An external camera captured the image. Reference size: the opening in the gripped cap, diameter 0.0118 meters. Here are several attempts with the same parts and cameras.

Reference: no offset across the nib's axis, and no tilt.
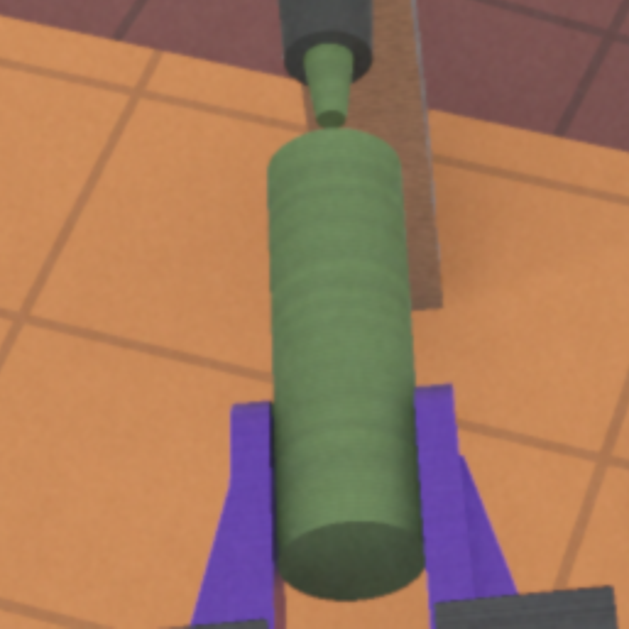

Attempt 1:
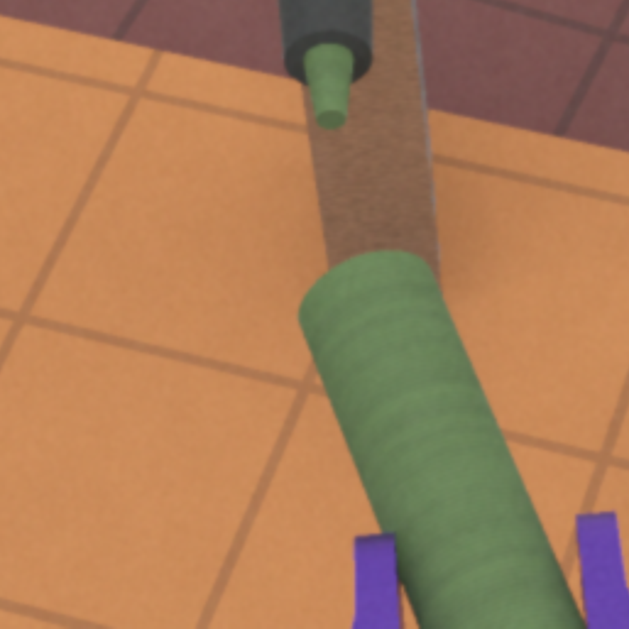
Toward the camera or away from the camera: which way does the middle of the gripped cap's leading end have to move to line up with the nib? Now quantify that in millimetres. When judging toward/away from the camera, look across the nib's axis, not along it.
away, 4.0 mm
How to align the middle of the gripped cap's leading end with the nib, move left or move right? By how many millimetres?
left, 2.6 mm
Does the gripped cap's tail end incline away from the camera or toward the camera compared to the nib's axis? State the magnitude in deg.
0°
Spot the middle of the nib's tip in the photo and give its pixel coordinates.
[331, 119]
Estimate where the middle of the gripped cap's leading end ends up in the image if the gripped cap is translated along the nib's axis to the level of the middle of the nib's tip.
[353, 95]

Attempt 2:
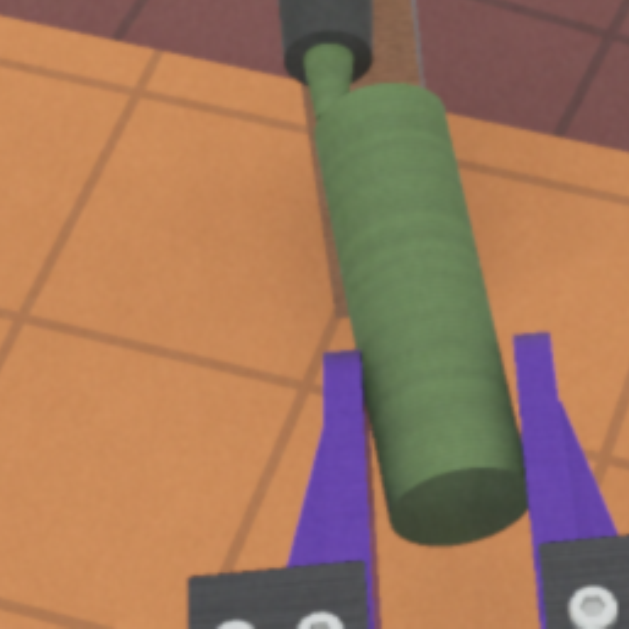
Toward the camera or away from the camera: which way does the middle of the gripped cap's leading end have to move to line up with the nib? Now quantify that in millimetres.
away, 0.1 mm
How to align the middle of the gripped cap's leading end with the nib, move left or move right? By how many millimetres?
left, 5.3 mm
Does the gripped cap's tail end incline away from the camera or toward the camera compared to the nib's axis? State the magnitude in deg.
away, 2°
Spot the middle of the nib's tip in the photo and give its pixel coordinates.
[331, 119]
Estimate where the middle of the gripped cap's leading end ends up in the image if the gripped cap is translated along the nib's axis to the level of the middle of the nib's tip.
[379, 116]

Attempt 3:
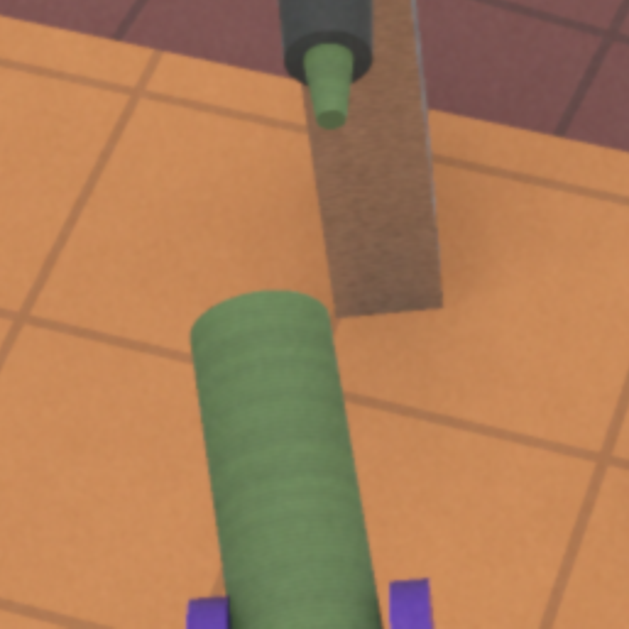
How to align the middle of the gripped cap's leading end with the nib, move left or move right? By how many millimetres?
right, 8.5 mm
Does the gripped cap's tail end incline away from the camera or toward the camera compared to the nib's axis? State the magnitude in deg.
away, 7°
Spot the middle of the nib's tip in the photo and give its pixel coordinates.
[331, 119]
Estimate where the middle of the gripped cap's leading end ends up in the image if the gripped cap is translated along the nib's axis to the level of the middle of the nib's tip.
[253, 124]

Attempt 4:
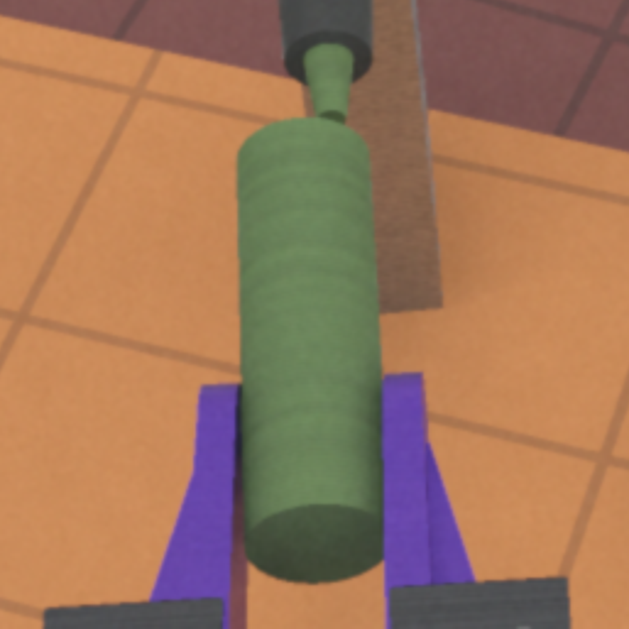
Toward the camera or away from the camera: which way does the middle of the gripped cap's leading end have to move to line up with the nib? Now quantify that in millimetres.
toward, 1.9 mm
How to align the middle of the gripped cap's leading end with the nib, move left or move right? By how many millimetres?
right, 3.3 mm
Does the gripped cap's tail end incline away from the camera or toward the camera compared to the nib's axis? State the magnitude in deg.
0°
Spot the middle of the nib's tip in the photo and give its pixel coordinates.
[331, 119]
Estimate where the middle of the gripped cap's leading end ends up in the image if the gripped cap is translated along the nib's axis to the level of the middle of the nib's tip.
[301, 132]

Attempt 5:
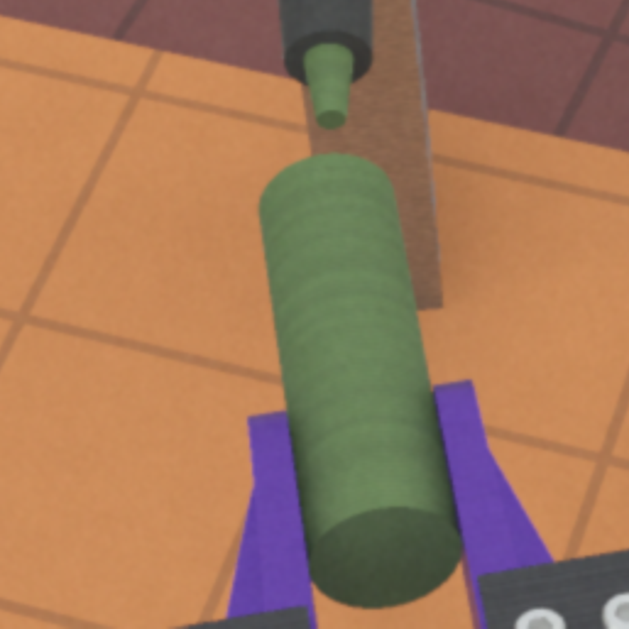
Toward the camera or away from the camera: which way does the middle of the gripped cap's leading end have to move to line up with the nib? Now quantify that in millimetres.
away, 1.3 mm
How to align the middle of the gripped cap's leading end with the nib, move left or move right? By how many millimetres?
right, 1.0 mm
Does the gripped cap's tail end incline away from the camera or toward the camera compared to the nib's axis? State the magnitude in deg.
toward, 8°
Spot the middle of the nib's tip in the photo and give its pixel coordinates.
[331, 119]
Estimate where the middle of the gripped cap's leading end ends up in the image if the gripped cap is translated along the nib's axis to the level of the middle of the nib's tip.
[322, 112]

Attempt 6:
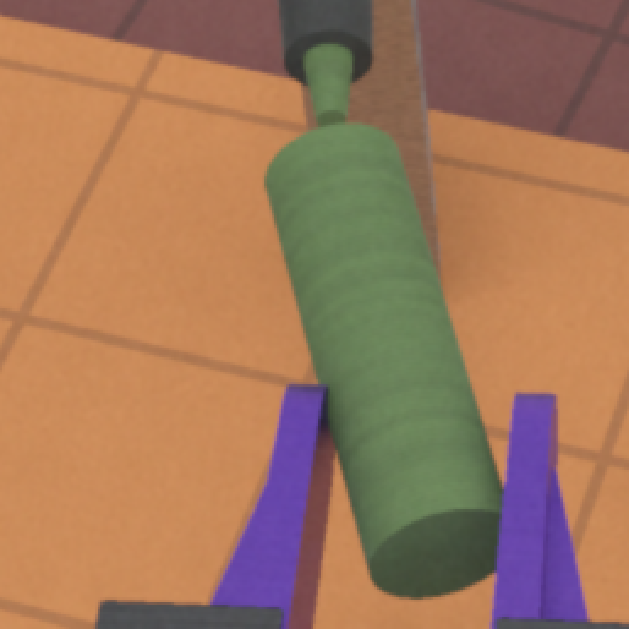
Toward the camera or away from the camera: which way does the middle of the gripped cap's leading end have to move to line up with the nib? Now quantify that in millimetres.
away, 6.4 mm
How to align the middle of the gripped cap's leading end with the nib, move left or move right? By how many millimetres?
right, 0.2 mm
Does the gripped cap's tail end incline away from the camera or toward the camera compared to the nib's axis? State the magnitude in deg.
toward, 1°
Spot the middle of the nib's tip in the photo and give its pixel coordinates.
[331, 119]
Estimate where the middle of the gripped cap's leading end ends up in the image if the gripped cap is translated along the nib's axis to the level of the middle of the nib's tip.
[327, 82]

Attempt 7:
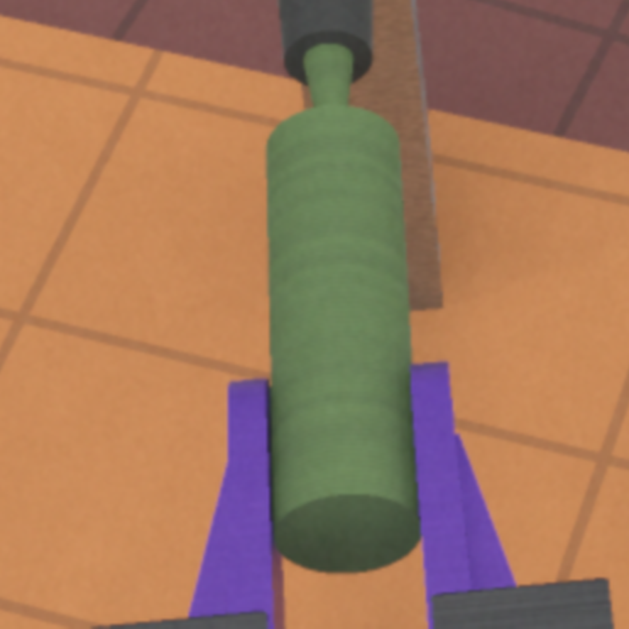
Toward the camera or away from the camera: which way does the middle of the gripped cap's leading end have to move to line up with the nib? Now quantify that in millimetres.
0.0 mm
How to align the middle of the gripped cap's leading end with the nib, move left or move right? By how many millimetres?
0.0 mm
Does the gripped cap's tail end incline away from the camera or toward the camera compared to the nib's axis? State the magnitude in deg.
0°
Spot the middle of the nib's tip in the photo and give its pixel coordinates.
[331, 119]
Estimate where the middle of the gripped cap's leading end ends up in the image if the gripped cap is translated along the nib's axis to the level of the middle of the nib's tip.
[331, 119]
